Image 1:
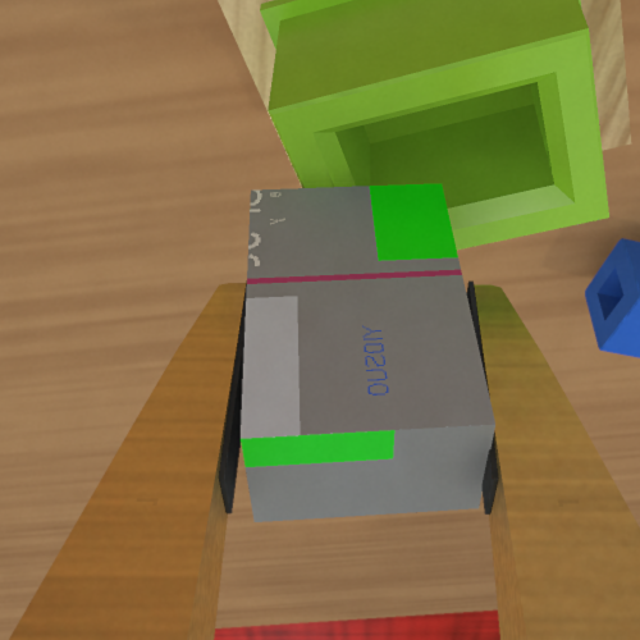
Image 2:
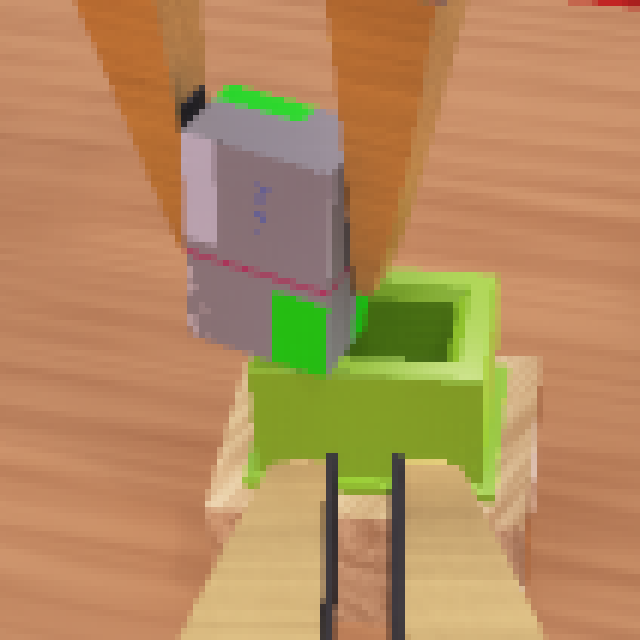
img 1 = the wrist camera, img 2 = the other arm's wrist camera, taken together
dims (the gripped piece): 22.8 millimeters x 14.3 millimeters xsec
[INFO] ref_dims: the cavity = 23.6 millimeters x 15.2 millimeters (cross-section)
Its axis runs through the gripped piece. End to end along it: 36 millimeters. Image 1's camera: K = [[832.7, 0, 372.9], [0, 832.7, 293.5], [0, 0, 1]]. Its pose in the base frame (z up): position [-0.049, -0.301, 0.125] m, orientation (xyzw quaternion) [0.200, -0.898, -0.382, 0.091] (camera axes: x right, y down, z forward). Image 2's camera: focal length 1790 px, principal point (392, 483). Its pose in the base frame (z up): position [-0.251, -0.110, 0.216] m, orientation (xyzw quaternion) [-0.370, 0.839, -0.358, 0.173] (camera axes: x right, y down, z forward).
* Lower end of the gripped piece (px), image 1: (347, 232)
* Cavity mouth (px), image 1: (449, 169)
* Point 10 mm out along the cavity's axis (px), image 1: (455, 225)
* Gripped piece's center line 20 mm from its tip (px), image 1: (357, 352)
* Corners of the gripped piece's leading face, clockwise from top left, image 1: (250, 190), (441, 183), (433, 270), (260, 277)
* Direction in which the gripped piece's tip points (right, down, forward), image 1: [-0.08, -0.70, 0.71]
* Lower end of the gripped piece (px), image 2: (278, 329)
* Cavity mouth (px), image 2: (375, 319)
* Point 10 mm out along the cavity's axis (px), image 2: (373, 266)
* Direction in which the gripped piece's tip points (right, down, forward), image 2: [-0.05, 0.73, 0.69]
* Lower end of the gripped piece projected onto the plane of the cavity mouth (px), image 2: (278, 335)
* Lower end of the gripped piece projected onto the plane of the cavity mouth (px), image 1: (347, 226)
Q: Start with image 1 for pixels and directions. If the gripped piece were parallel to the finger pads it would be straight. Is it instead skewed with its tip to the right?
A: No
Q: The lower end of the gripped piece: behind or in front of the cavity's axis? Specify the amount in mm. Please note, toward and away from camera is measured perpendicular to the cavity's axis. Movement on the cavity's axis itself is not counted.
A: Behind, 8.2 mm
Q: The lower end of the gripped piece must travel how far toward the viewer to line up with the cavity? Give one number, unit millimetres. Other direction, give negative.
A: 8.2
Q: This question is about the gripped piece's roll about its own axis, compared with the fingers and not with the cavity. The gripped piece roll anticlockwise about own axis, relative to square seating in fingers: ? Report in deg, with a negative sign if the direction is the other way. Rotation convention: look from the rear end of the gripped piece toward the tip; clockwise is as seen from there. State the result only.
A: 0
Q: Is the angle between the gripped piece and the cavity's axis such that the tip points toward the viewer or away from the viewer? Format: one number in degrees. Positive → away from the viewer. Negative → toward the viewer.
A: 1
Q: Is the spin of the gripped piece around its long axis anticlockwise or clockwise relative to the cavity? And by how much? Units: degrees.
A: Clockwise, 17°
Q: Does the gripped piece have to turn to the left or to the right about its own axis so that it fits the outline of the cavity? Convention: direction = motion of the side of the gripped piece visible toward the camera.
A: Left
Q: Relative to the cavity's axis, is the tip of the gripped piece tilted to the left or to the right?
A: Left
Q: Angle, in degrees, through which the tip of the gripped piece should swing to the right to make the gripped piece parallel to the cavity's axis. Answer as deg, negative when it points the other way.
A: 4
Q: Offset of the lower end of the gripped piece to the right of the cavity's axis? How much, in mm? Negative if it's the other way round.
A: -12.7
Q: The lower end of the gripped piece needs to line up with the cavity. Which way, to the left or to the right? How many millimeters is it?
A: Right, 12.7 mm
